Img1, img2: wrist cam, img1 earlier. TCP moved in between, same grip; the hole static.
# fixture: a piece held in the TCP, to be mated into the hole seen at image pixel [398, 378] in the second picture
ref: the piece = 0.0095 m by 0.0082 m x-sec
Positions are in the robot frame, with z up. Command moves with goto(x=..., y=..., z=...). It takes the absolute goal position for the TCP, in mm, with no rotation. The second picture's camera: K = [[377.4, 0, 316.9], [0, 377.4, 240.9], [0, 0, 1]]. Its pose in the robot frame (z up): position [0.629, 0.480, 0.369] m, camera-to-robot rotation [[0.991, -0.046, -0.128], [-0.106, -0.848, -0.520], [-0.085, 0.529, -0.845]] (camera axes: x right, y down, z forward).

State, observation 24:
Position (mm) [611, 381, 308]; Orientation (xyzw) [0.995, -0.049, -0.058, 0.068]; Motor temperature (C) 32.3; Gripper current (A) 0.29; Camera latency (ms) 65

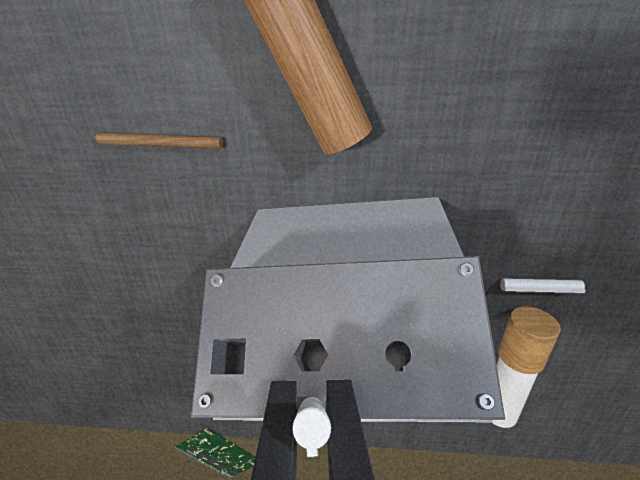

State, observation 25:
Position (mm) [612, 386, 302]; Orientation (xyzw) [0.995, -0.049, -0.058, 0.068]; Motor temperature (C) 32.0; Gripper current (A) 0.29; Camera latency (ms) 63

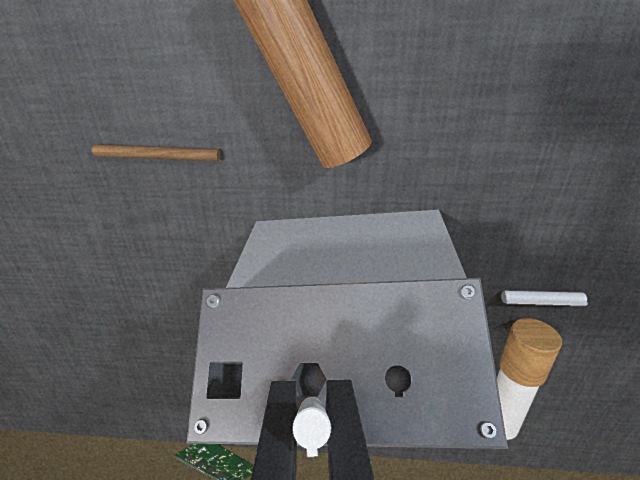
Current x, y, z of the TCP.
[612, 386, 302]
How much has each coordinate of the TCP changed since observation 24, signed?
[1, 5, -6]
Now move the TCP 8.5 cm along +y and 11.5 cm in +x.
goto(x=727, y=471, z=302)
